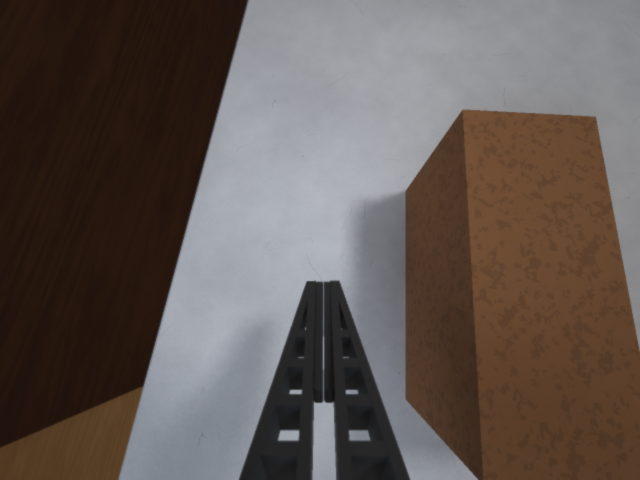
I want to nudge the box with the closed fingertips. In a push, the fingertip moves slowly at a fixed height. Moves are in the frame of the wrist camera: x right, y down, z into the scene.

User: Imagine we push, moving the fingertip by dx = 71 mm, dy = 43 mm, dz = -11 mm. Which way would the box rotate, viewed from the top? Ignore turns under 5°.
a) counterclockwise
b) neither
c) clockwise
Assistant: a
